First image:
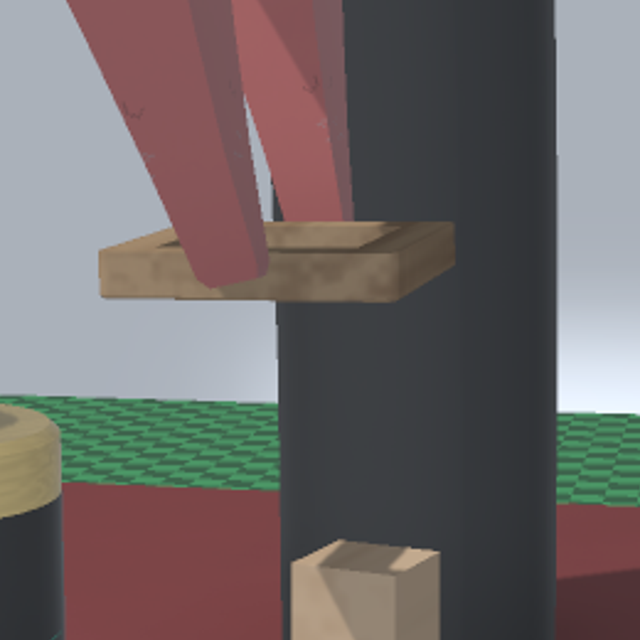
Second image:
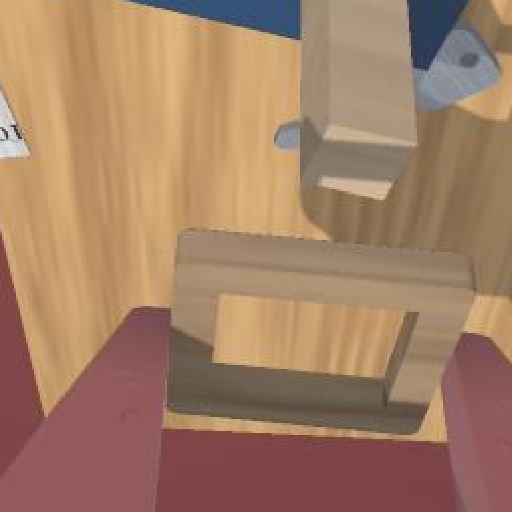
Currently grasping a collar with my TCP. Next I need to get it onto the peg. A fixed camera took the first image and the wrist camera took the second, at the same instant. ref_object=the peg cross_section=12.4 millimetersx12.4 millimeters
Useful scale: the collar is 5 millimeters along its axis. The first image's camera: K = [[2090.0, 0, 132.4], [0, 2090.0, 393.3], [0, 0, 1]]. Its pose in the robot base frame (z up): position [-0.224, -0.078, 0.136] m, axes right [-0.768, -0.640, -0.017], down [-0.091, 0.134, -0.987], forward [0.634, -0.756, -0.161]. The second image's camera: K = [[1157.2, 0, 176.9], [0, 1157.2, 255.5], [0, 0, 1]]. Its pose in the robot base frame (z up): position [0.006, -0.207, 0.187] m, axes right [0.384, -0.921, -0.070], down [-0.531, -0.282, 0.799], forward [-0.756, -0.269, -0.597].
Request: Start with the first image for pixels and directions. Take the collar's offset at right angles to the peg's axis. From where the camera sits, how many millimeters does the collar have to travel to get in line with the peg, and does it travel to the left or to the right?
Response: 8.9 mm, to the right
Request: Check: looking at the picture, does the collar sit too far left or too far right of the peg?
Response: Too far left
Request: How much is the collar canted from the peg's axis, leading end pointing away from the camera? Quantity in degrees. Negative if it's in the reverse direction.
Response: 1
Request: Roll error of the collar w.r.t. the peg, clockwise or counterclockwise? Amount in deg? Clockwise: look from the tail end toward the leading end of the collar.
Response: Counterclockwise, 11°
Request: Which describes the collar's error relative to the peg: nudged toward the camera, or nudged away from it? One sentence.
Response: It's nudged toward the camera.
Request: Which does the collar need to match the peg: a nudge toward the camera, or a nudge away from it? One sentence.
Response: It needs a nudge away from the camera.
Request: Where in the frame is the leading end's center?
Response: (283, 281)
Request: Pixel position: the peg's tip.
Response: (366, 557)
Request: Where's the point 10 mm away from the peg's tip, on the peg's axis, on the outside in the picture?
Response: (366, 469)
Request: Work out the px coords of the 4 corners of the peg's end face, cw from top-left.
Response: (291, 563), (339, 540), (439, 551), (395, 576)
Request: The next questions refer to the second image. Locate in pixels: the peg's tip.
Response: (357, 163)
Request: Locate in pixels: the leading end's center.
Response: (307, 321)
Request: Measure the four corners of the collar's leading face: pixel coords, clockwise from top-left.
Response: (178, 224), (475, 252), (415, 402), (168, 379)
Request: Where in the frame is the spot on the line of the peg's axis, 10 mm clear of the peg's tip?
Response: (359, 220)
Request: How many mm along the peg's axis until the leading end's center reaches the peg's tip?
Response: 31.7 mm
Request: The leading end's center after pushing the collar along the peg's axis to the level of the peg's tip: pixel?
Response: (308, 122)
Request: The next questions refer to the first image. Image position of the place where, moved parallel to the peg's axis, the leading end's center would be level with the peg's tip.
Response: (285, 569)
